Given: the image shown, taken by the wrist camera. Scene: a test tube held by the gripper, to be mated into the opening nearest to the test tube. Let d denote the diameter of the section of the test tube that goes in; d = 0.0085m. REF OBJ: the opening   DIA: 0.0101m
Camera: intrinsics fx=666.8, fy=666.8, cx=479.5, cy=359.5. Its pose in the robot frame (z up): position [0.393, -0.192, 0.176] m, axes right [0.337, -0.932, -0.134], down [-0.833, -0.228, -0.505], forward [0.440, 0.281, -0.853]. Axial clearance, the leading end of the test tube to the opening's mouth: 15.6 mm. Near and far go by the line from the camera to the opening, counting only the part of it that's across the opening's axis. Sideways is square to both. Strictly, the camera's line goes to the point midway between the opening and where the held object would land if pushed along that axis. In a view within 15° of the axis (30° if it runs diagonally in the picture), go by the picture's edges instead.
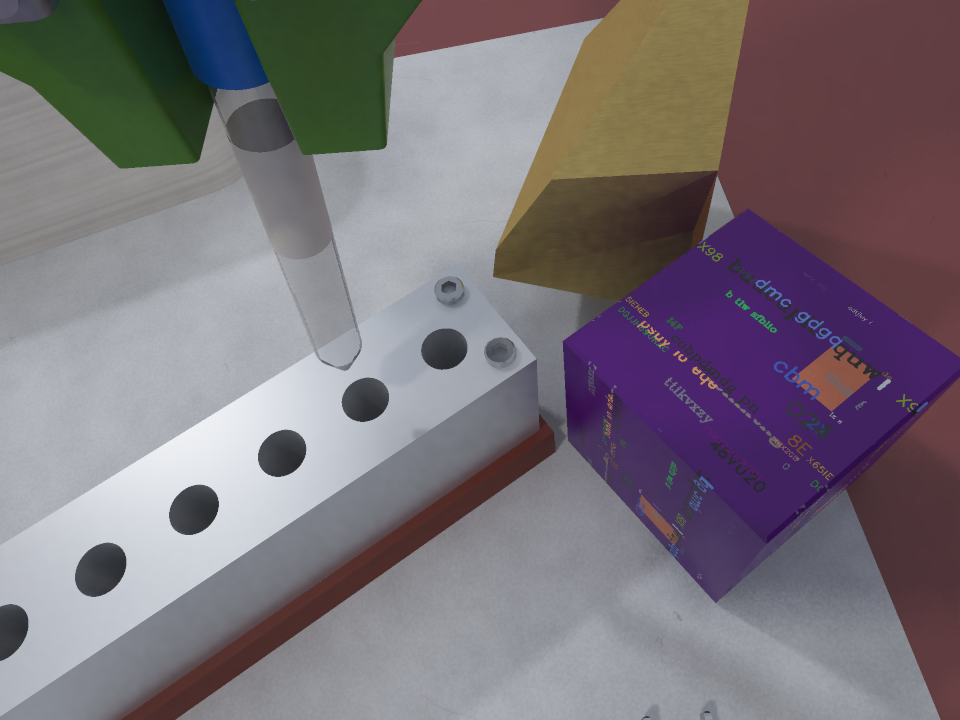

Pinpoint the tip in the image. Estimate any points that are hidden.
(344,365)

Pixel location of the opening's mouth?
(365,399)

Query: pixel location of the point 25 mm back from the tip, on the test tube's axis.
(319,289)

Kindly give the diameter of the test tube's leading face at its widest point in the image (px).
11

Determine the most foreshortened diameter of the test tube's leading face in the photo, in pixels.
10

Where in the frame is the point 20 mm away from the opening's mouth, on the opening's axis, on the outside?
(338,355)

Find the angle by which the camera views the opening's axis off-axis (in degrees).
28

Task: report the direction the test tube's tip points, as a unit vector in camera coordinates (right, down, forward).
[-0.02, 0.48, 0.88]

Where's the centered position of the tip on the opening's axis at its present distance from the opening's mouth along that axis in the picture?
(345,366)

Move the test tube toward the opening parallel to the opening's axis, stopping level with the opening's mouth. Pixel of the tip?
(365,399)

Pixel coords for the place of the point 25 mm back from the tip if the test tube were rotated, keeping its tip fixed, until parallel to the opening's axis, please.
(301,294)

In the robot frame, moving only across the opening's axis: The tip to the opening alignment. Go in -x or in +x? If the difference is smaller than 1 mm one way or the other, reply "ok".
ok

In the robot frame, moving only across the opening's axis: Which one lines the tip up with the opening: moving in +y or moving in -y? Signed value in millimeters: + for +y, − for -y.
0.0

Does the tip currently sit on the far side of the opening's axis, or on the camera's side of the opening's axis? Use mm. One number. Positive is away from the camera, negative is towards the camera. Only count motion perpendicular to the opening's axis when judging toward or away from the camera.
0.0

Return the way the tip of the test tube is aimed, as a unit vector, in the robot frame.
[-0.02, 0.15, -0.99]

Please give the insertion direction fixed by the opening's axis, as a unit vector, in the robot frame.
[0.04, 0.06, -1.00]

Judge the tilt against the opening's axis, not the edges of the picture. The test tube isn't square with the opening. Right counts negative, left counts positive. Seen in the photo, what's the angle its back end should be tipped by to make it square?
6°

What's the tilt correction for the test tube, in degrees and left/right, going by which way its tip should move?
6° right
